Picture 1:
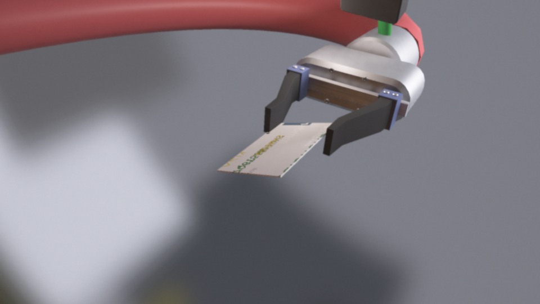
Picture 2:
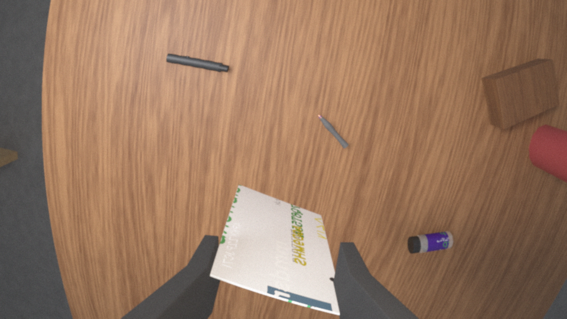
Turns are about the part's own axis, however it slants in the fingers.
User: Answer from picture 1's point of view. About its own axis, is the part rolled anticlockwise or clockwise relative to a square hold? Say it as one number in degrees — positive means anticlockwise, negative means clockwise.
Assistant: 19
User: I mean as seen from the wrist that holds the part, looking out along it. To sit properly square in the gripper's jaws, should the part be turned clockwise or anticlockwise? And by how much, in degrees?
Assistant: 19 degrees anticlockwise
